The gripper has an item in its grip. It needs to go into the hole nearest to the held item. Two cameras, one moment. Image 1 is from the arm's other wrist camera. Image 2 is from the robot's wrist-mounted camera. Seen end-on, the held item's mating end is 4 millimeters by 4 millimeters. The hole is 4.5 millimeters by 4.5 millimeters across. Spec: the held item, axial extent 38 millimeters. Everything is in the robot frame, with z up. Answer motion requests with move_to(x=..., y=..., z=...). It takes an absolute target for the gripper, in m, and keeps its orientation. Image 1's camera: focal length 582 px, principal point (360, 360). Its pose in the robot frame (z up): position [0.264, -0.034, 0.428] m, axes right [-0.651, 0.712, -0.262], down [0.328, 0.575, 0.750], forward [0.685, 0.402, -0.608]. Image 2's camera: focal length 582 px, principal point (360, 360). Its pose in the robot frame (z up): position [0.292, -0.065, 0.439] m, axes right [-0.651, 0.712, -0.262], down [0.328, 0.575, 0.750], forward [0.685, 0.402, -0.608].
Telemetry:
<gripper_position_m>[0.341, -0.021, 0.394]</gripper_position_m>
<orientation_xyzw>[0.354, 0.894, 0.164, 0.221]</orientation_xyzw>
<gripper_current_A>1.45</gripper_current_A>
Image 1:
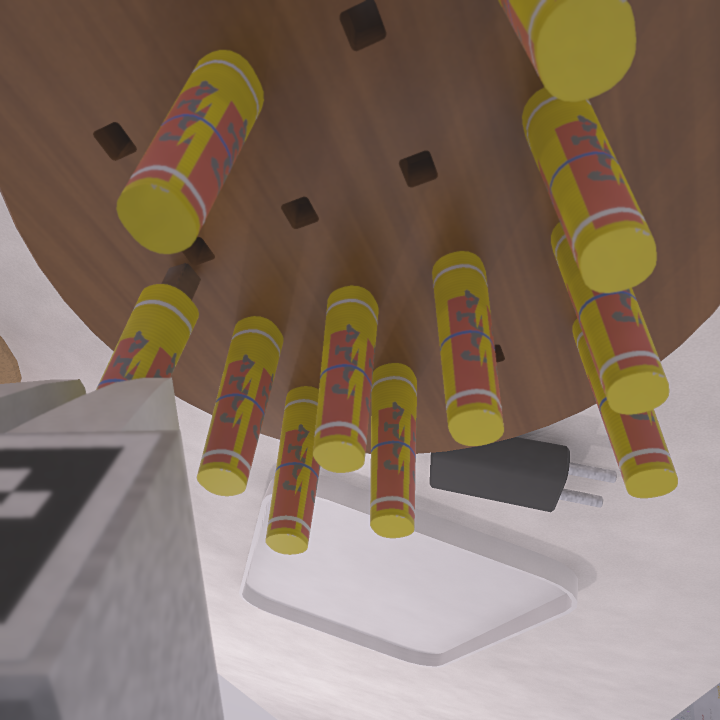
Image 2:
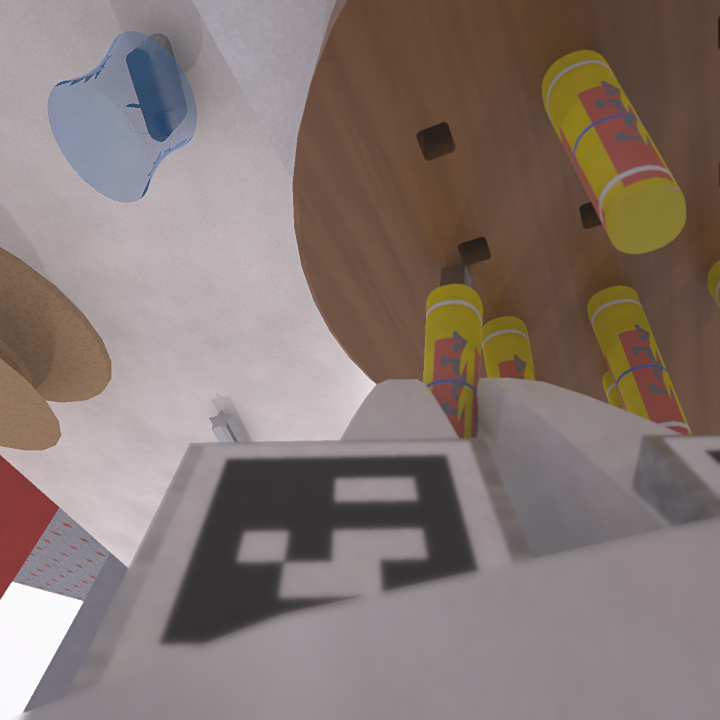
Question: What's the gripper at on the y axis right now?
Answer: -0.021 m
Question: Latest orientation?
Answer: [0.354, 0.894, 0.164, 0.221]
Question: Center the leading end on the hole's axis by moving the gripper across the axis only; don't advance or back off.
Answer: move_to(x=0.337, y=-0.022, z=0.393)
